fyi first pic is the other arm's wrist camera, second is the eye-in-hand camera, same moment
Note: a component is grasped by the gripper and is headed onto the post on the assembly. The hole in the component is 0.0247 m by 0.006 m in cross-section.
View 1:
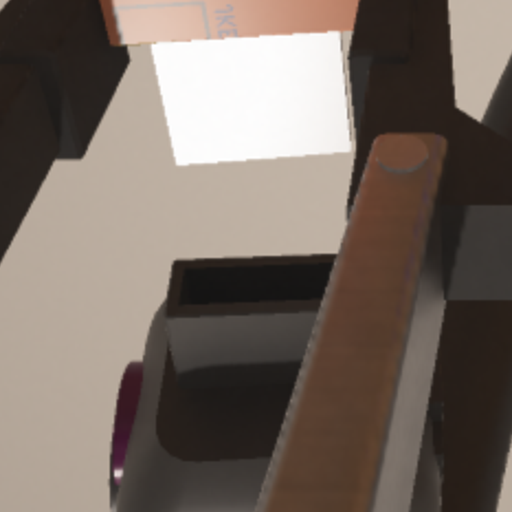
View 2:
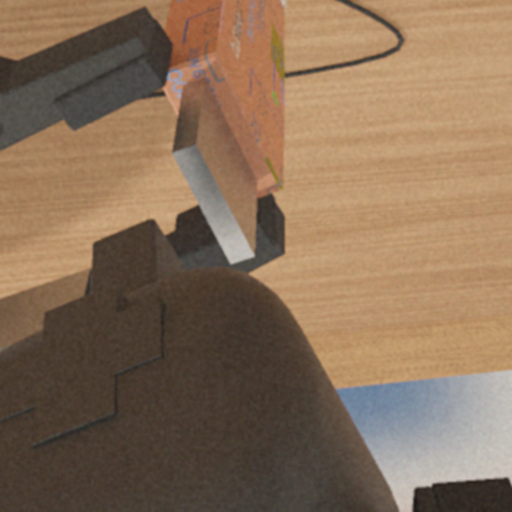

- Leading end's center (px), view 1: (272, 282)
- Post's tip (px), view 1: (265, 147)
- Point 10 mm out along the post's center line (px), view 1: (274, 202)
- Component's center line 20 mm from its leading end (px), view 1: (280, 364)
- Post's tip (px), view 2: (214, 206)
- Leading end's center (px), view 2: (166, 299)
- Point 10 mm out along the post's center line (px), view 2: (210, 244)
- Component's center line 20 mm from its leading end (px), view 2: (171, 401)
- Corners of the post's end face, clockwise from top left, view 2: (171, 153), (196, 144), (254, 256), (230, 263)
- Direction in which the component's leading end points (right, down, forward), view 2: [-0.11, -0.48, 0.87]
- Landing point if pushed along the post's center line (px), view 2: (177, 222)
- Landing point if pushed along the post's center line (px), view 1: (256, 182)
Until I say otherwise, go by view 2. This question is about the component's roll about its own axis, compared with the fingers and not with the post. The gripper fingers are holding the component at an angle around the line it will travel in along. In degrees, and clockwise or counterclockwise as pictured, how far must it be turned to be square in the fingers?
23 degrees, clockwise
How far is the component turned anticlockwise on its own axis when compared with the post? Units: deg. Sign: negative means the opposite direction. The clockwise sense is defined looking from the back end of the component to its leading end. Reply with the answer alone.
+1
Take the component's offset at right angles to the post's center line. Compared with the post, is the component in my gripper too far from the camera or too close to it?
It's too far from the camera.
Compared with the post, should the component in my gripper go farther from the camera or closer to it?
It should go closer to the camera.
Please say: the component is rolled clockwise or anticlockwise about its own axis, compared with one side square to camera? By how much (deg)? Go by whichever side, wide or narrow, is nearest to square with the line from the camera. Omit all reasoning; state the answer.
Anticlockwise, 24 degrees
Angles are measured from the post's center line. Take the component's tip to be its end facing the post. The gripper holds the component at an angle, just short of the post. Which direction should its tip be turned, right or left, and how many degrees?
Right, 7 degrees
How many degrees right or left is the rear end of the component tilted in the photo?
7° right.
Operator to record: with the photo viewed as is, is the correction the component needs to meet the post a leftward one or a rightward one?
Rightward
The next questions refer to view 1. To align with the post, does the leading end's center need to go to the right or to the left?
Right
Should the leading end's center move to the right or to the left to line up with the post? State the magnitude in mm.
Right, 1.9 mm
